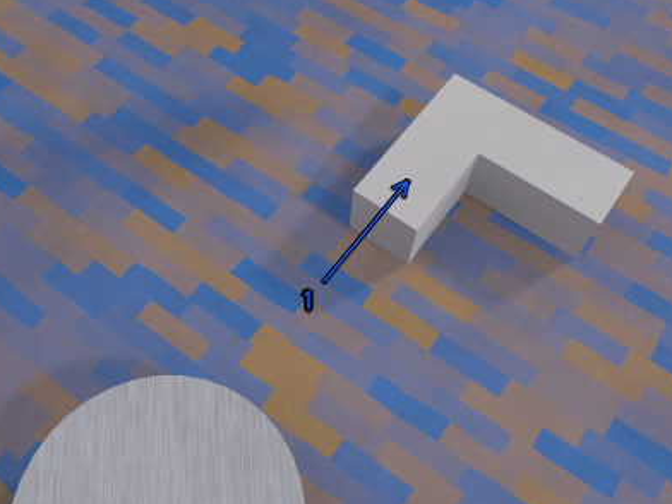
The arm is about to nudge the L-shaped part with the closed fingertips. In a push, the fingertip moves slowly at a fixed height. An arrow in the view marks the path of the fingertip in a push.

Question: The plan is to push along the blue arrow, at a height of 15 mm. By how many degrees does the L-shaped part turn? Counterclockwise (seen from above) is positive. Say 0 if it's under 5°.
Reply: -14
